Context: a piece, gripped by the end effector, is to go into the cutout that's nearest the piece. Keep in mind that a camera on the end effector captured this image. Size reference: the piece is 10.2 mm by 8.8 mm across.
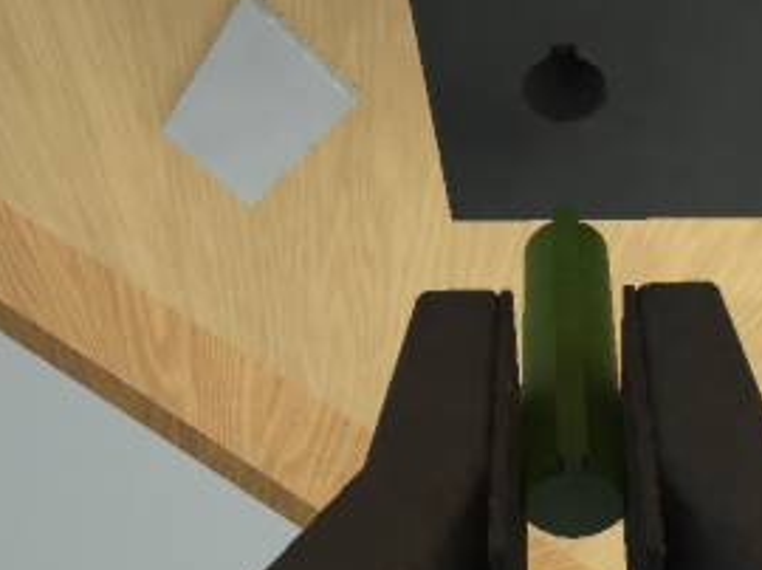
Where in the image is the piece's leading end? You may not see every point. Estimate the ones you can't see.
(566, 252)
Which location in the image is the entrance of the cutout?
(563, 92)
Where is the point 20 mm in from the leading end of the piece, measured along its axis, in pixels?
(570, 379)
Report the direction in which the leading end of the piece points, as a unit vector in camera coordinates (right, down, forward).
[-0.01, -0.69, 0.72]
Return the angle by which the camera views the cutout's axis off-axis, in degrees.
43
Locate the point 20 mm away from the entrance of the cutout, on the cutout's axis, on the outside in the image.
(561, 238)
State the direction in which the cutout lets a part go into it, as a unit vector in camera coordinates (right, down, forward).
[0.01, -0.88, 0.48]
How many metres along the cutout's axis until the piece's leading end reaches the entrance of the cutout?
0.018 m
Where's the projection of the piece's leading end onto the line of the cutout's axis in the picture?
(561, 221)
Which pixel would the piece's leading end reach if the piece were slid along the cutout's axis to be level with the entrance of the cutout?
(567, 126)
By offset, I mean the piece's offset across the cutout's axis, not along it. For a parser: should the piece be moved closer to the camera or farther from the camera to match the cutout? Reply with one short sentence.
It should be moved closer to the camera.
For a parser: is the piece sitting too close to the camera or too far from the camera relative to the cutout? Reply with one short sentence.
It is too far from the camera.
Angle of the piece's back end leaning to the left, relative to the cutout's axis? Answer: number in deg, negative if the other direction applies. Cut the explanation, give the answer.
-1
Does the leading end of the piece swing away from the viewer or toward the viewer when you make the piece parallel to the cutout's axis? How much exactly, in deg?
18° toward
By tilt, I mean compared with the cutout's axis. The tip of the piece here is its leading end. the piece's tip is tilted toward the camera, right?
no
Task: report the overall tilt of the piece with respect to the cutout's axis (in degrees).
18
